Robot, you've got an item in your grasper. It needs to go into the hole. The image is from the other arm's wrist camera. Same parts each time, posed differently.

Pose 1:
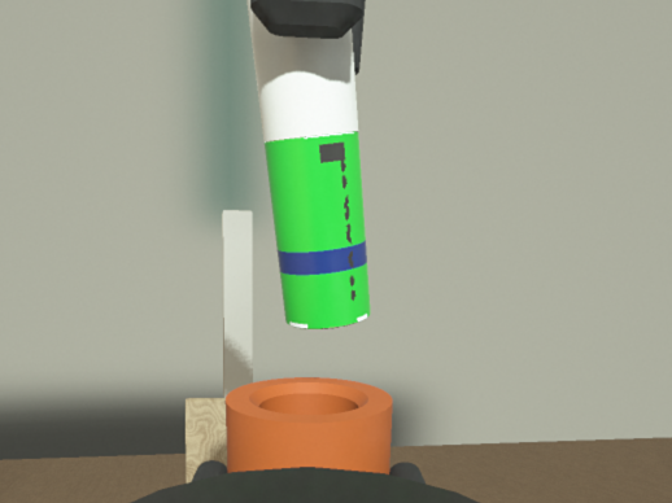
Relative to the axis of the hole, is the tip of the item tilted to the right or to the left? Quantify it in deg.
6 degrees right
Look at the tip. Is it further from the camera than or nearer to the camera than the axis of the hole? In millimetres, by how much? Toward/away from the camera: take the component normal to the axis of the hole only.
3 mm further
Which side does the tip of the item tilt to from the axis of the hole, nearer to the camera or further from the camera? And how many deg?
7 degrees further
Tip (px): (328, 318)
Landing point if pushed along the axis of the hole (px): (326, 392)

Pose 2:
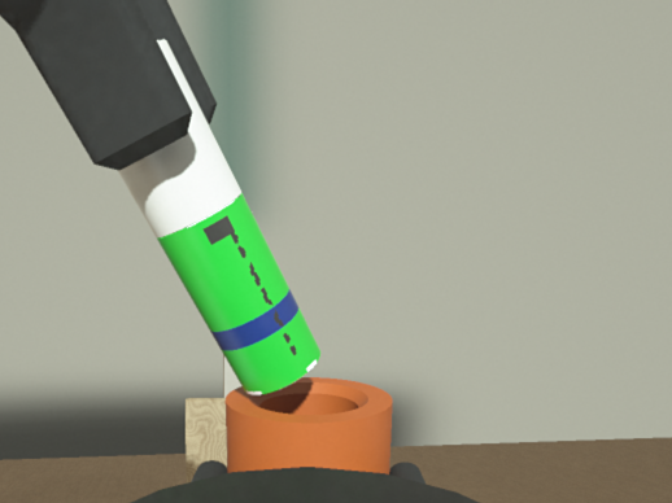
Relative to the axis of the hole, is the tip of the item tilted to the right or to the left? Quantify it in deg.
26 degrees right
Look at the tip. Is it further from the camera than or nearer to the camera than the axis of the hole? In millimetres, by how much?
0 mm
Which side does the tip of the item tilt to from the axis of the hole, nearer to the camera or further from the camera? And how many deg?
12 degrees further
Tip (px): (282, 371)
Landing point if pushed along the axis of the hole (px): (282, 396)

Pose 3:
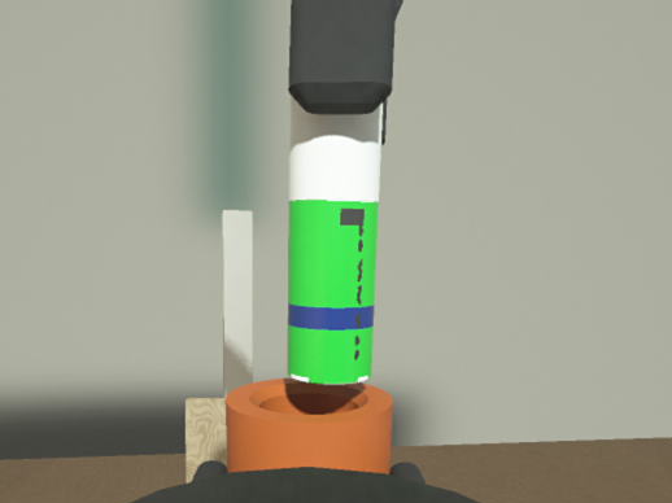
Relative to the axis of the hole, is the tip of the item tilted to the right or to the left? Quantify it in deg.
1 degree left
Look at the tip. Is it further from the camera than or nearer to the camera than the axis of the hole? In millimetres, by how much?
2 mm further
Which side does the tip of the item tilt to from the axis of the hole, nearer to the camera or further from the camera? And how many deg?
1 degree nearer
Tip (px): (329, 376)
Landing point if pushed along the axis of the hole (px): (328, 394)

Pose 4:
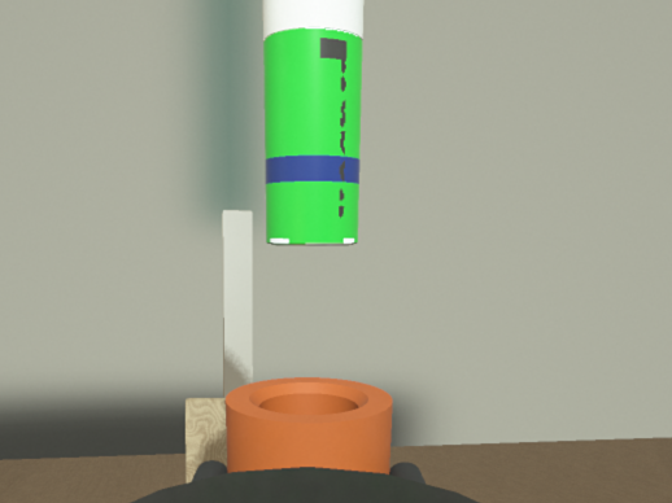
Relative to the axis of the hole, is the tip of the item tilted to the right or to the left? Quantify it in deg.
0 degrees
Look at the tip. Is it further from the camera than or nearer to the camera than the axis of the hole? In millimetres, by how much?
1 mm nearer
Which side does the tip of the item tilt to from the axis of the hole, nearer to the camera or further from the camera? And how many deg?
0 degrees
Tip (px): (312, 244)
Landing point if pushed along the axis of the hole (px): (310, 398)

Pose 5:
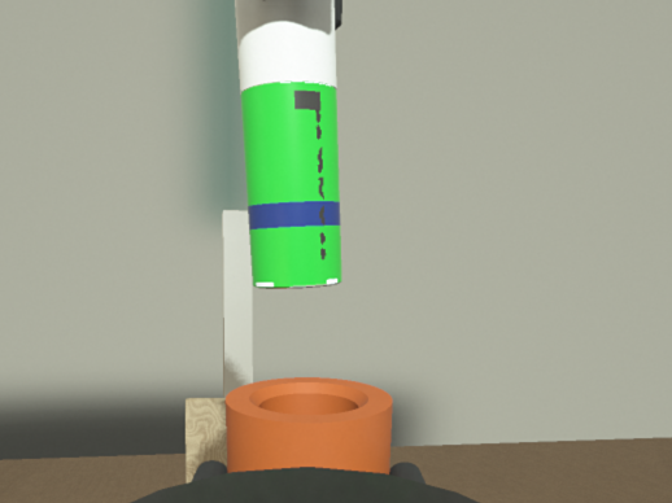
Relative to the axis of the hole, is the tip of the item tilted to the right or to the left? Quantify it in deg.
3 degrees right
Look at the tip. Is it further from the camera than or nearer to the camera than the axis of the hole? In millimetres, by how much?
0 mm
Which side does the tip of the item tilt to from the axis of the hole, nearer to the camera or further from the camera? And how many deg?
1 degree nearer
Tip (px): (297, 285)
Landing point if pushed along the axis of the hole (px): (297, 397)

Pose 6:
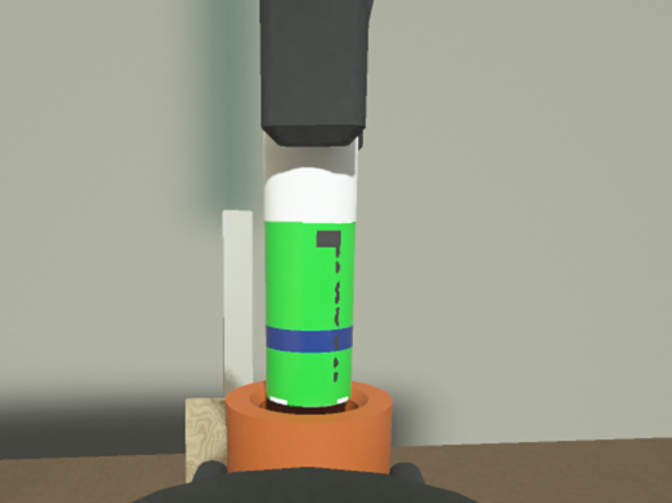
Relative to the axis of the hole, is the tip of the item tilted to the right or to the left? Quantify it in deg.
0 degrees
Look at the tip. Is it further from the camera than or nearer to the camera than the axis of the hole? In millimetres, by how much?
0 mm
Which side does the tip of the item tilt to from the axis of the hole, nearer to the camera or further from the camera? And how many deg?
0 degrees
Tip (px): (308, 396)
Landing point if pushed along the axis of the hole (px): (308, 397)

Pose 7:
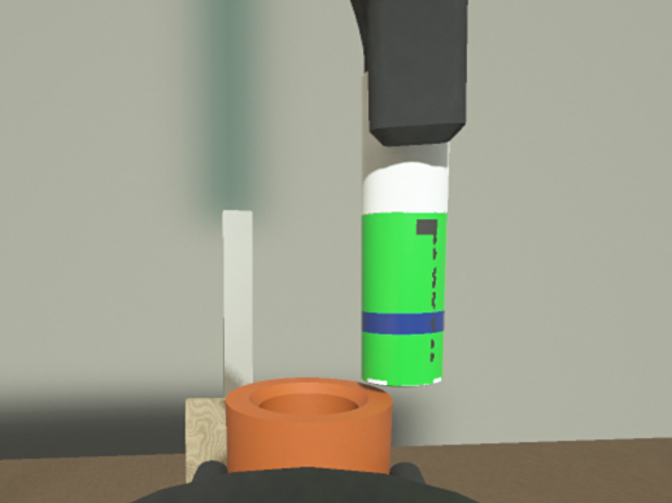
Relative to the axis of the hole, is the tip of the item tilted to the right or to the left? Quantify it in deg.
2 degrees right
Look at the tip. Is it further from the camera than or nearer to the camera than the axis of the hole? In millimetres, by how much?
8 mm further
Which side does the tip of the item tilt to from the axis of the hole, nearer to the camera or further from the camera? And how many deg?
3 degrees nearer
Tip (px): (401, 379)
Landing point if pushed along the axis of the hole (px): (401, 387)

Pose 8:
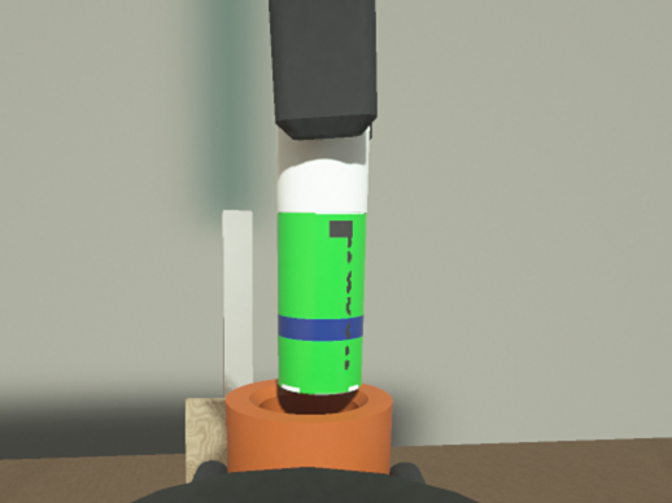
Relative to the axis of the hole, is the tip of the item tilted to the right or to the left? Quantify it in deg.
0 degrees
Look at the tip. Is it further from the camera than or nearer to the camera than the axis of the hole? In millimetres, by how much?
2 mm further
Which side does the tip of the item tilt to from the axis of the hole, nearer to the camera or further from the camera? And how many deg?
0 degrees
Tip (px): (319, 384)
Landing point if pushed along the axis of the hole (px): (319, 393)
